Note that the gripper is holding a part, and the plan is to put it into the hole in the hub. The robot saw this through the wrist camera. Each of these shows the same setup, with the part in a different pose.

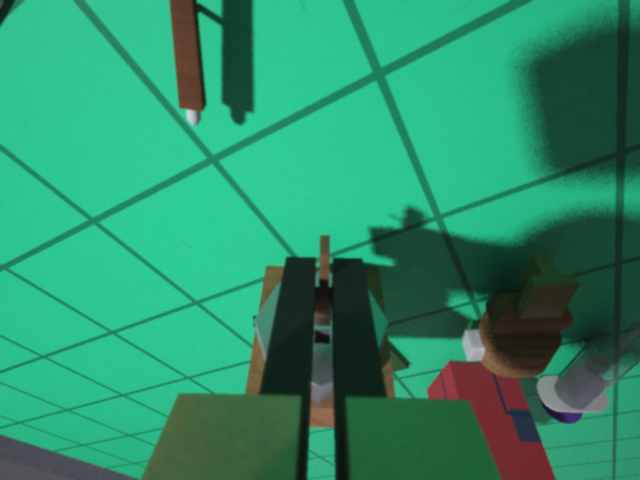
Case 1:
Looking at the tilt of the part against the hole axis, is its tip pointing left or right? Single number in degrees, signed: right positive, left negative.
0
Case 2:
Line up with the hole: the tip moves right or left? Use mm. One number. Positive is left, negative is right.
0.0
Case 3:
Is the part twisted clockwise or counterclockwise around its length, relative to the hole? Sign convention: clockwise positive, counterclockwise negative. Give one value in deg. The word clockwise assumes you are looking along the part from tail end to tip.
0
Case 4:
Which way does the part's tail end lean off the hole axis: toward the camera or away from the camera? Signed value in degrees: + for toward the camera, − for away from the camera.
0
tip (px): (322, 319)
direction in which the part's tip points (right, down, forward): [-0.01, 0.72, 0.70]

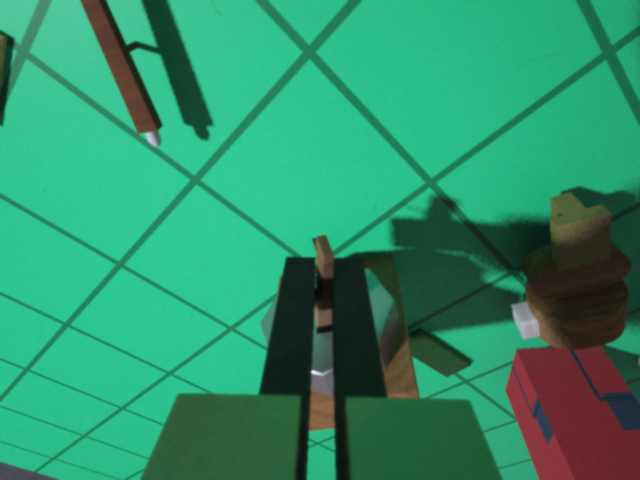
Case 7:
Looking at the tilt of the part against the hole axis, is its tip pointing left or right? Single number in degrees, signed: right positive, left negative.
-14
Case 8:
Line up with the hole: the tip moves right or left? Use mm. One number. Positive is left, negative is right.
0.2
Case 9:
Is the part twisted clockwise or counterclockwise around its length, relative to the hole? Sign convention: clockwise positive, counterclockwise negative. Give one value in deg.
-16
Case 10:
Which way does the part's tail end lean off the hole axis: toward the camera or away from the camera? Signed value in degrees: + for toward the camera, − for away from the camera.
12
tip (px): (322, 319)
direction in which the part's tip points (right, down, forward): [-0.01, 0.72, 0.70]

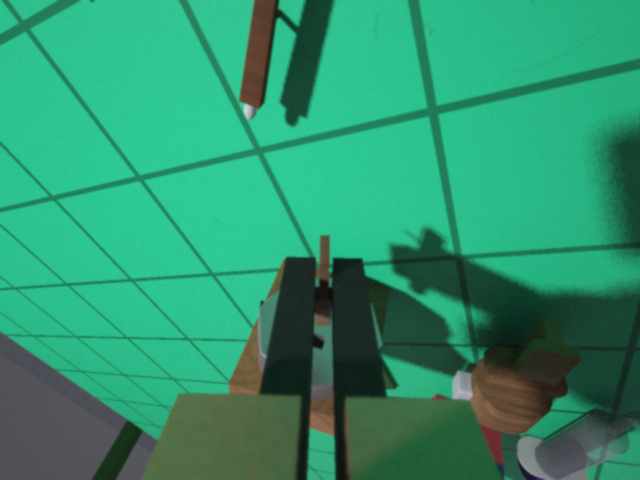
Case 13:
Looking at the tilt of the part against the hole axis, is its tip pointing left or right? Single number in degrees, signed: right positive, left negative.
8
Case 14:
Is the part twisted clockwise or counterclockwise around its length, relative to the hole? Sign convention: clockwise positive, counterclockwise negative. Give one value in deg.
-13
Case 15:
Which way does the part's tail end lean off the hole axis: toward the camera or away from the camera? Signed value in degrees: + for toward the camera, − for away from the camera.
0
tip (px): (322, 319)
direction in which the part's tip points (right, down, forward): [-0.01, 0.72, 0.70]

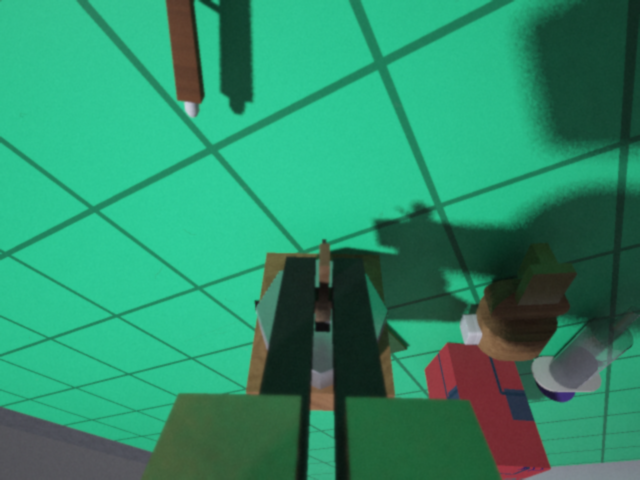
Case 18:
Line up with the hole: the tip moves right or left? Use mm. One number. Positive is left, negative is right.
0.0
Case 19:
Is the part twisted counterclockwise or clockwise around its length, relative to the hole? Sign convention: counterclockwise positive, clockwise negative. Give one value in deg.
1
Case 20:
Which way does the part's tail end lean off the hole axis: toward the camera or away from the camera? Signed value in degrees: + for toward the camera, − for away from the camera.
5
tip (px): (322, 314)
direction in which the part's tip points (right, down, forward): [-0.01, 0.61, 0.79]

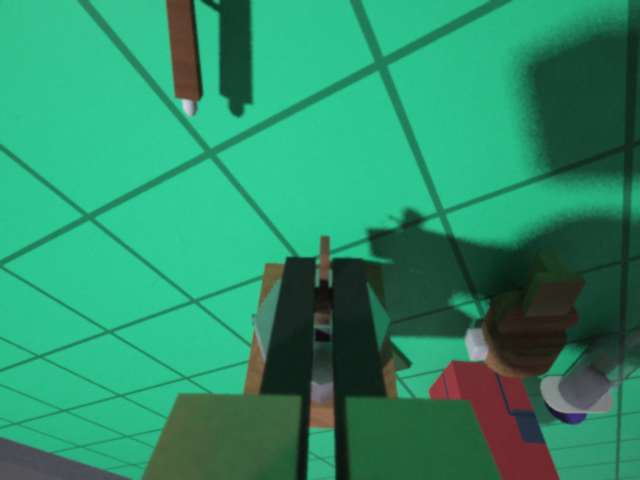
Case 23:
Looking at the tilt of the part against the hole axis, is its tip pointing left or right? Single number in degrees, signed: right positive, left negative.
0
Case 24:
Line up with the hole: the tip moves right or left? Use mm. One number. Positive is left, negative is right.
-0.1
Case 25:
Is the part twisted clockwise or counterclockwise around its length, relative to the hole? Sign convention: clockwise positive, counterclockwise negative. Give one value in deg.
0
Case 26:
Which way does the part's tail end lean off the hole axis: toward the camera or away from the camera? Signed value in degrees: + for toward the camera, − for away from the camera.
1
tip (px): (322, 319)
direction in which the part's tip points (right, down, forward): [-0.01, 0.71, 0.70]

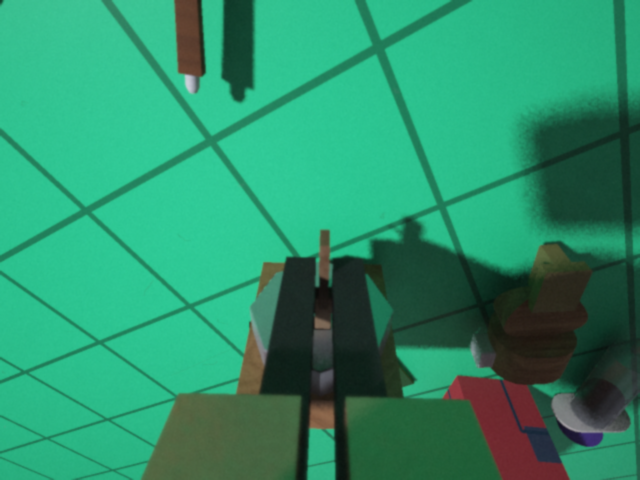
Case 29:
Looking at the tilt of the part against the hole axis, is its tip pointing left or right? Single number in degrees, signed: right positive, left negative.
0
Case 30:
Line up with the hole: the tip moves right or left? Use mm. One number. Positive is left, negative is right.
0.2
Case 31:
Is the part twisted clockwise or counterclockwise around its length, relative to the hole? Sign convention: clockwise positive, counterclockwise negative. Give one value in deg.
0
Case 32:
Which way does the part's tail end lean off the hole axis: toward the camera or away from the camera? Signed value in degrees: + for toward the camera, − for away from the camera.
0
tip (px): (322, 322)
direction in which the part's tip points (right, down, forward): [-0.01, 0.79, 0.61]

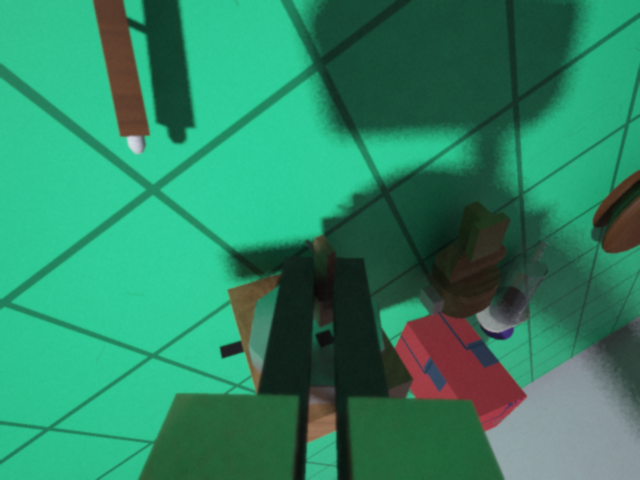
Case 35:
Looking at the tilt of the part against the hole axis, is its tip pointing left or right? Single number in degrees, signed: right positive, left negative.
0
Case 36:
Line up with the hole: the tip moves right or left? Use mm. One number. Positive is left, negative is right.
-0.9
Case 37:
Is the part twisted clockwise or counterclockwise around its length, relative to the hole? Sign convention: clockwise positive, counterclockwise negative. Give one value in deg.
-4
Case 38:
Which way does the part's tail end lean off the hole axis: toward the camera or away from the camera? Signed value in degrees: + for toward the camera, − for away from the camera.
0
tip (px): (322, 319)
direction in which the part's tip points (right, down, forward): [-0.01, 0.72, 0.70]

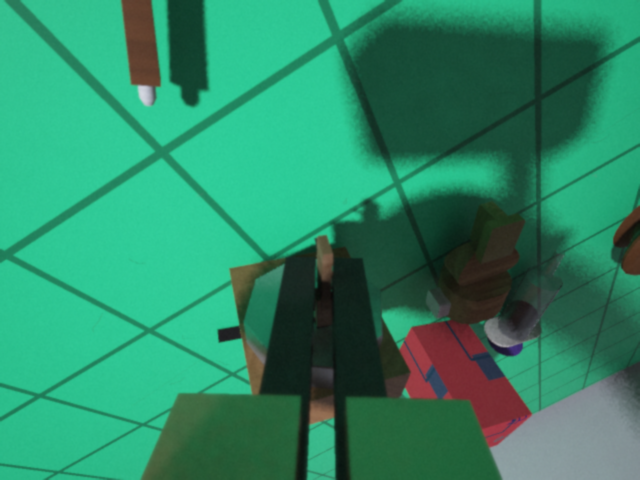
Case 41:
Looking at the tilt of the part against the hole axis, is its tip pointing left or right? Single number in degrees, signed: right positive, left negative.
2
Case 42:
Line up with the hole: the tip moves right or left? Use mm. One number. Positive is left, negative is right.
0.1
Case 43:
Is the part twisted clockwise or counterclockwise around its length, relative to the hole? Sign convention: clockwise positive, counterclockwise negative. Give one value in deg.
6
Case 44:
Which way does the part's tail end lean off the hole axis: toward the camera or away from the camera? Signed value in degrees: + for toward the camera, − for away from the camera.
2
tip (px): (322, 319)
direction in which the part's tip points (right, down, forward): [-0.01, 0.72, 0.70]
